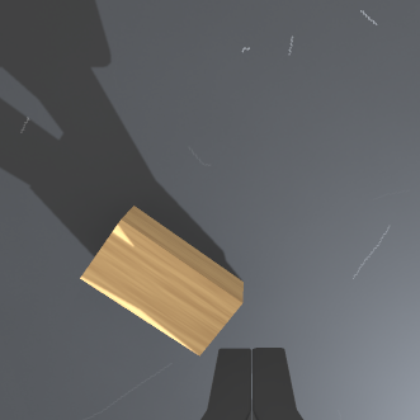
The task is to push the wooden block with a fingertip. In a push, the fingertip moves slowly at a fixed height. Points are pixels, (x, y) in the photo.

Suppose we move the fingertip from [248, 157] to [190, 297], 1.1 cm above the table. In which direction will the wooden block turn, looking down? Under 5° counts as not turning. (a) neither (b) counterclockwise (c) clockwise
c
